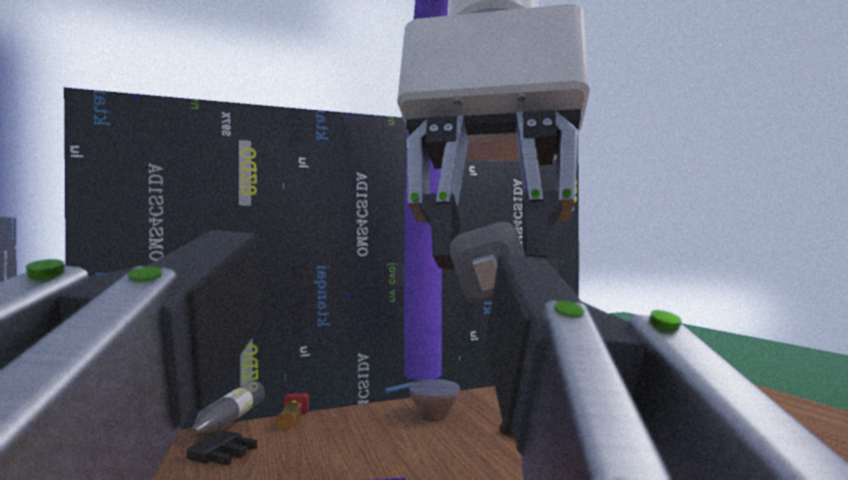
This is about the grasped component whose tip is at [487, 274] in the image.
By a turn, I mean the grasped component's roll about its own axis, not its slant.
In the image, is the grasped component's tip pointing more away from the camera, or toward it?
Toward
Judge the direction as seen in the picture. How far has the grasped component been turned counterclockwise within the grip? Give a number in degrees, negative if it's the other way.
17
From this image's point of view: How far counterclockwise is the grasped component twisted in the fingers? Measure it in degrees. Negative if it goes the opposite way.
17
